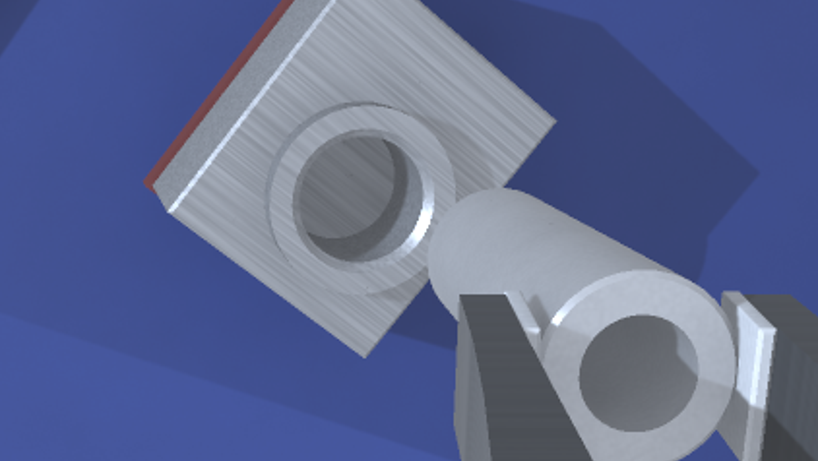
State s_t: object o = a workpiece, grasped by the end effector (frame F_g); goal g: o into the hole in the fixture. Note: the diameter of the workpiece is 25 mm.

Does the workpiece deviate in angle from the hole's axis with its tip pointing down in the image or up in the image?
Down
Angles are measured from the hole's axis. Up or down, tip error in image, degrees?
Down 5°
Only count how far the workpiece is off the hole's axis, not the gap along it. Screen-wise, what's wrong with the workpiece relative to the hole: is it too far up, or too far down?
It's too far down on the screen.
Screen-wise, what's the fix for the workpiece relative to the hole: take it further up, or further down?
Take it further up on the screen.
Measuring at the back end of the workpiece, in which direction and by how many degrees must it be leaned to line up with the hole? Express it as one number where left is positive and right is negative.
-8°
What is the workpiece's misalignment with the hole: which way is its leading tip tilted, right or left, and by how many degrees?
Right, 8 degrees
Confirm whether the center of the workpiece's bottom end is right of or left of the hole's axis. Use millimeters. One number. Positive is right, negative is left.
13.4
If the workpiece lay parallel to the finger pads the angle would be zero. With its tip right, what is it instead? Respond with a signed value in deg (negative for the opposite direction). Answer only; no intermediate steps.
-3
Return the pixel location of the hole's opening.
(363, 201)
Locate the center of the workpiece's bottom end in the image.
(497, 258)
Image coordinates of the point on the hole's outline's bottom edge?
(362, 264)
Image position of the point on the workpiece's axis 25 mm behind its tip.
(528, 284)
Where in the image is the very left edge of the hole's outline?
(300, 204)
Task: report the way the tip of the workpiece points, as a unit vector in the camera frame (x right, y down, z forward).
[-0.06, -0.23, 0.97]
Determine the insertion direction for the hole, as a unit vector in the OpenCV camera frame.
[-0.20, -0.31, 0.93]
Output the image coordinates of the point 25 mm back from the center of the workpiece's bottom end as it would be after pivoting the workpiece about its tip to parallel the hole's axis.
(549, 296)
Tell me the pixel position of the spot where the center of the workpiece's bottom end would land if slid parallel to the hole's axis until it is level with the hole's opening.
(427, 208)
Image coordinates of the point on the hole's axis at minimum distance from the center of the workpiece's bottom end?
(424, 251)
